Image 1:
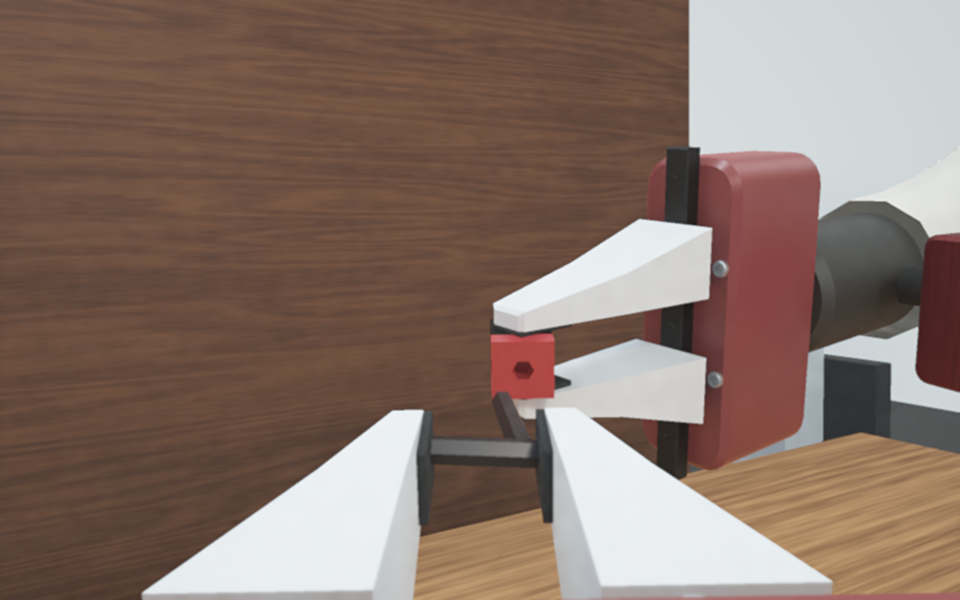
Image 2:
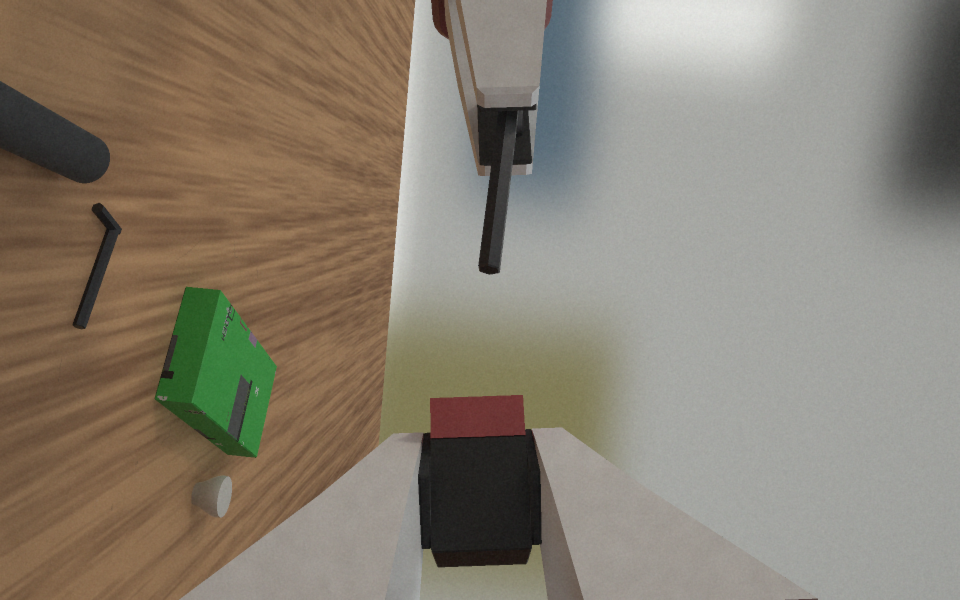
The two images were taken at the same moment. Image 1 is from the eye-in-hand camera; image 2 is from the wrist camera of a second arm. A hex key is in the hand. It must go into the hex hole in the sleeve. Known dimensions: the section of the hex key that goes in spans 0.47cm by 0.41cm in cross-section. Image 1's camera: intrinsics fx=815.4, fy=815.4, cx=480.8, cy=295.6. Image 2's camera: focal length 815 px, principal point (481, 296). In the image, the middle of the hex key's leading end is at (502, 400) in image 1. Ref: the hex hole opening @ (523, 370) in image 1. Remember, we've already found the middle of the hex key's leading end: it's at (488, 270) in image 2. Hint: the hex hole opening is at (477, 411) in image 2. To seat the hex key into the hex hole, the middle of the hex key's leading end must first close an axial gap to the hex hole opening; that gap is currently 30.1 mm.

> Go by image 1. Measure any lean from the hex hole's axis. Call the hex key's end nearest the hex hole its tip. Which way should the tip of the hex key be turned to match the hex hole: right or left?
Right
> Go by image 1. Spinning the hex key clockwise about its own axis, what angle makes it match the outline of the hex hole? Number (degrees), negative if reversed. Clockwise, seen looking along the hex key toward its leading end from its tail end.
-4
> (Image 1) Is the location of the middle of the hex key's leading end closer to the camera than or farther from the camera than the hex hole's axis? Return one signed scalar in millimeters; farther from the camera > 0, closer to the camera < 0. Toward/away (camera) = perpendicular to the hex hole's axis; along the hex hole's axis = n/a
-3.8
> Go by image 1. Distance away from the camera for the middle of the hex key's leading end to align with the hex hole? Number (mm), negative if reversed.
+3.8
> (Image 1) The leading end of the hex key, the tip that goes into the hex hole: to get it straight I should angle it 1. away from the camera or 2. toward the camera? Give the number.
2
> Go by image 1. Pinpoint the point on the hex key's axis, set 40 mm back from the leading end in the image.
(522, 449)
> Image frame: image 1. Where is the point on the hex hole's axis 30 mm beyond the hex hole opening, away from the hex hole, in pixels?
(530, 414)
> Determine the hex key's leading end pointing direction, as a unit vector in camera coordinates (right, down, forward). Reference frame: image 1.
[-0.06, -0.07, 1.00]
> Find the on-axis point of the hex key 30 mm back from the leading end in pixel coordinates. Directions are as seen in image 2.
(505, 139)
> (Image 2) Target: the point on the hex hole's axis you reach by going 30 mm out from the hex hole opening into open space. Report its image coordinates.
(471, 256)
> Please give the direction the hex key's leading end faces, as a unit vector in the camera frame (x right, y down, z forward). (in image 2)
[-0.12, 0.92, -0.38]
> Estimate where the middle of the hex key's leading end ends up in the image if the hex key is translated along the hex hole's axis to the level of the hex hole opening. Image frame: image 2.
(495, 421)
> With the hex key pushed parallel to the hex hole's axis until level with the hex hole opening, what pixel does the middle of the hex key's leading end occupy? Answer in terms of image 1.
(498, 358)
